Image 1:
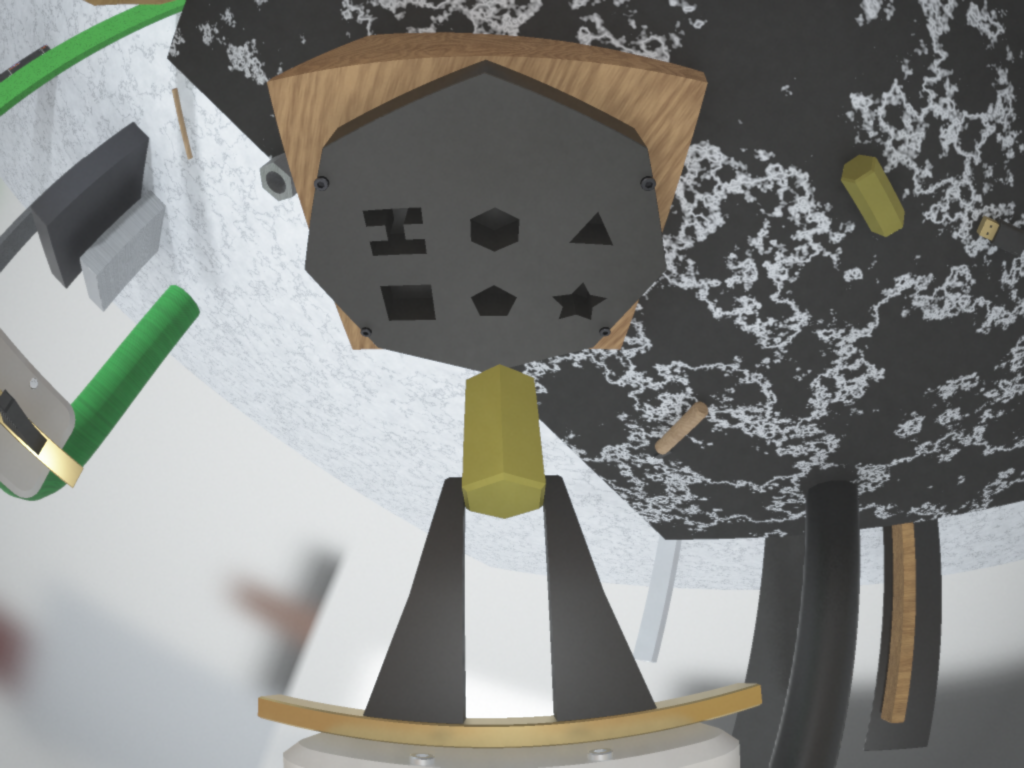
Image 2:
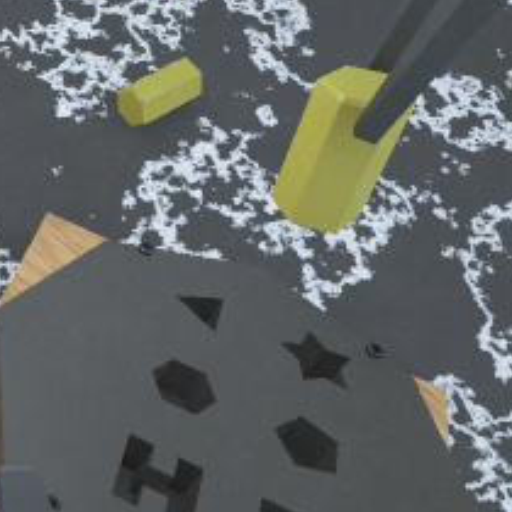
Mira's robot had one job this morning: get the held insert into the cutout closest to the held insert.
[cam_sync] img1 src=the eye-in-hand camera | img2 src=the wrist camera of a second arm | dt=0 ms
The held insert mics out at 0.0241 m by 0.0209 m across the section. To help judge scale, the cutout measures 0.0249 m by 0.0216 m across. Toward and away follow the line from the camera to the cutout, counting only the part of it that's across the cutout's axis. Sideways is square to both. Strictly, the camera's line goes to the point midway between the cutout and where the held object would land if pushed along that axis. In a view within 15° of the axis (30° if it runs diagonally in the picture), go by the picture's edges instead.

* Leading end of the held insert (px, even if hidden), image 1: [500, 389]
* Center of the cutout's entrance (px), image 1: [494, 230]
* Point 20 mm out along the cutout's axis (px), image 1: [494, 258]
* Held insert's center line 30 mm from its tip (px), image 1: [503, 469]
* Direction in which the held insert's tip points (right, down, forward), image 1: [-0.04, -0.72, 0.69]
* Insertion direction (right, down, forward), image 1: [-0.03, -0.83, 0.55]
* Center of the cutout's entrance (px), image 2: [184, 386]
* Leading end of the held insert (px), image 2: [312, 210]
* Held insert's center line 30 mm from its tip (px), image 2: [353, 119]
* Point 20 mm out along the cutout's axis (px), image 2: [209, 351]
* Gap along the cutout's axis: 84.4 mm
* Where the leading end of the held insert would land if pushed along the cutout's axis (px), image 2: [184, 383]
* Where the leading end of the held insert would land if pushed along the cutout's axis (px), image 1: [498, 230]
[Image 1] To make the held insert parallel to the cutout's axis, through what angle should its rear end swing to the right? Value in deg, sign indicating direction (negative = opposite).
-1
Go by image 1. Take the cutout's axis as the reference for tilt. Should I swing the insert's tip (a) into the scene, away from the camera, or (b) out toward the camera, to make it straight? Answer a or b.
b
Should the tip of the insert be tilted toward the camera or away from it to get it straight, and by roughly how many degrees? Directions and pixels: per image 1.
Toward the camera, 10°
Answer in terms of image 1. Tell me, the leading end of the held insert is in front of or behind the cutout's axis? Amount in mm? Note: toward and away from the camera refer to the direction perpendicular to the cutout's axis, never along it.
In front, 0.1 mm
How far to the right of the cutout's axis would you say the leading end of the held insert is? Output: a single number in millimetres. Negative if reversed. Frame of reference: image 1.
+1.5
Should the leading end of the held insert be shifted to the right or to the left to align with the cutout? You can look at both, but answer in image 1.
Left
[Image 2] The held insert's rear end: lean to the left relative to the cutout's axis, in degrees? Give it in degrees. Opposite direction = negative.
+10
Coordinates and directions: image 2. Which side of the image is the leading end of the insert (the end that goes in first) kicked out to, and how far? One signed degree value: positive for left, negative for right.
-10°
